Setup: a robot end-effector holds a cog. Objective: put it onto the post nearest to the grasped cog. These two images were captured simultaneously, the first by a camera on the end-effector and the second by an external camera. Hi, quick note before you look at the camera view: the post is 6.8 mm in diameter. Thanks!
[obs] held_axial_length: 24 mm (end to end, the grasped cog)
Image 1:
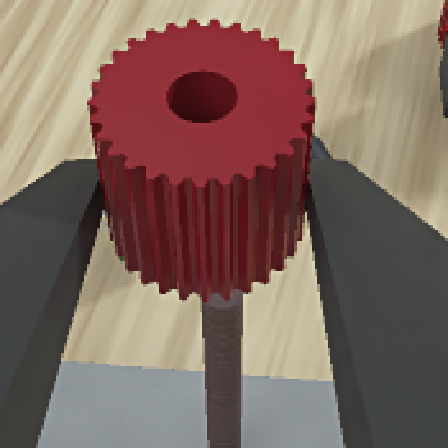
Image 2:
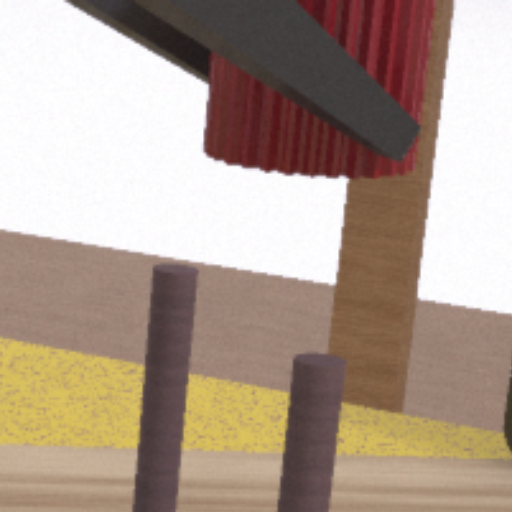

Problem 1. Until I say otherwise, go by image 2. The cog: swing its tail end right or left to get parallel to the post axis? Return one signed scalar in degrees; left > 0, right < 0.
0.0
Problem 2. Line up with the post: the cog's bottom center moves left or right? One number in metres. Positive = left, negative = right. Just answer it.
-0.0043
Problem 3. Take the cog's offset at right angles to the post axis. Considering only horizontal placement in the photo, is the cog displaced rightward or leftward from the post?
It's displaced leftward.
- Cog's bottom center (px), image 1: (206, 216)
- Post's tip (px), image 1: (221, 290)
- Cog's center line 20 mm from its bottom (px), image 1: (202, 118)
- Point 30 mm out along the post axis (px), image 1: (219, 173)
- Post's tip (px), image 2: (320, 359)
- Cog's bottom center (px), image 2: (308, 159)
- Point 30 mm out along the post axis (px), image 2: (346, 125)
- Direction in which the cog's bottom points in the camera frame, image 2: [-0.06, 0.93, 0.36]
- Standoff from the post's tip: 0.0255 m
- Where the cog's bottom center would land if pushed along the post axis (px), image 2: (286, 357)
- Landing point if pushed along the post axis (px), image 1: (210, 311)
